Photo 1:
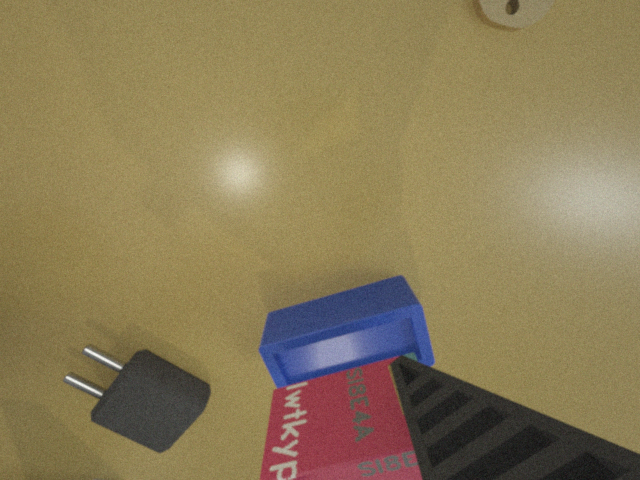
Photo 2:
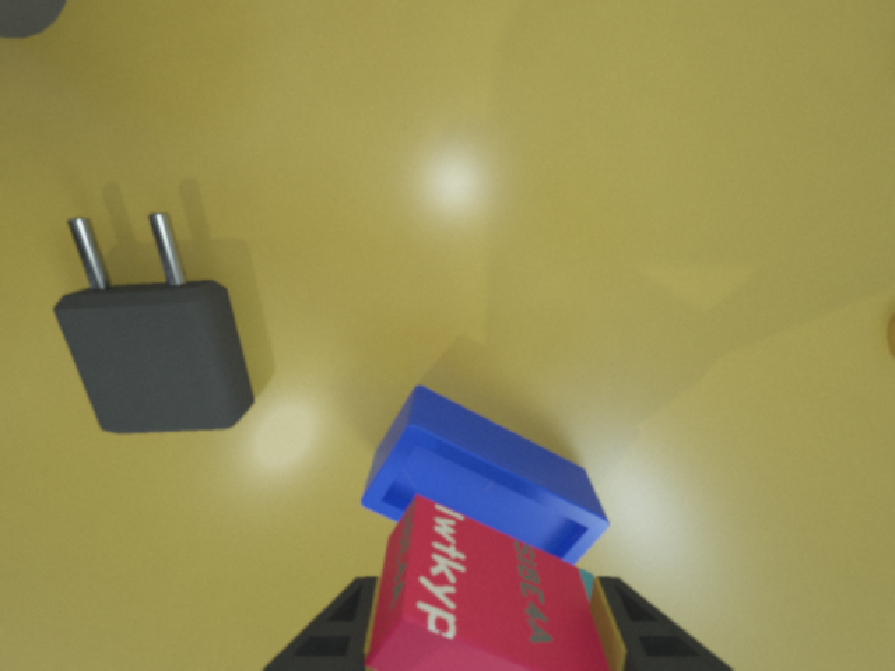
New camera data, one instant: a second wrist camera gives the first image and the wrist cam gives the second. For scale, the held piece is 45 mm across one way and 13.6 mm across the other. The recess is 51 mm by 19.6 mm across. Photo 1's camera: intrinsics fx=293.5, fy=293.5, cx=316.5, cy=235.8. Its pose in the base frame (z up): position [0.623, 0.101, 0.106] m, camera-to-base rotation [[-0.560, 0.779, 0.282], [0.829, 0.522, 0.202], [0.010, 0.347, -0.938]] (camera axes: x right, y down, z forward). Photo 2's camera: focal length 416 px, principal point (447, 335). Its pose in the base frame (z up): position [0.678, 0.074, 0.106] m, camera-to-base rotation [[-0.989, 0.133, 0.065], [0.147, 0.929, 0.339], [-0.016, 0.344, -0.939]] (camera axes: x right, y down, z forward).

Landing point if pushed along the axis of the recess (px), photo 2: (487, 507)

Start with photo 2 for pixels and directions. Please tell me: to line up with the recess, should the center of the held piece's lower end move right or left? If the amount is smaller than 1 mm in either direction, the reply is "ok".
ok
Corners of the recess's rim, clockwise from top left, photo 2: (416, 444), (589, 528), (546, 576), (380, 500)

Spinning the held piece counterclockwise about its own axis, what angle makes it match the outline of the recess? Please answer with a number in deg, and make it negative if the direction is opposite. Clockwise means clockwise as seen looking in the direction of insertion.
-0.6
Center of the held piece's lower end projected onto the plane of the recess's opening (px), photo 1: (343, 353)

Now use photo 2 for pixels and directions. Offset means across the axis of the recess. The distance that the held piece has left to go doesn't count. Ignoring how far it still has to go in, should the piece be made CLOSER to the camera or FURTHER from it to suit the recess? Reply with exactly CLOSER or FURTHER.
FURTHER

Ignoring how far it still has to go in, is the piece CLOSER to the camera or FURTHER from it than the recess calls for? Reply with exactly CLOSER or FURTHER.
CLOSER
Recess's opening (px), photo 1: (348, 357)
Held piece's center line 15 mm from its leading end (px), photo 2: (498, 620)
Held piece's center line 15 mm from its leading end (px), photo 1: (354, 432)
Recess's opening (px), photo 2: (486, 514)
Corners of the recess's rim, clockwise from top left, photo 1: (272, 354), (411, 317), (422, 359), (290, 393)
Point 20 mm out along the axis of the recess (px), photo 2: (492, 585)

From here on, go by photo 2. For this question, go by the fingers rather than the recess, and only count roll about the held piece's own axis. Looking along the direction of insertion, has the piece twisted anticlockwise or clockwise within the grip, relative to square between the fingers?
clockwise

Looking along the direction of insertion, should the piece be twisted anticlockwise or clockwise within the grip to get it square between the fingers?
anticlockwise
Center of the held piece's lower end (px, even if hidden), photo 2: (491, 554)
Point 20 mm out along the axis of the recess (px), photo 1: (355, 406)
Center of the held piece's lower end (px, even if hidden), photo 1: (347, 385)
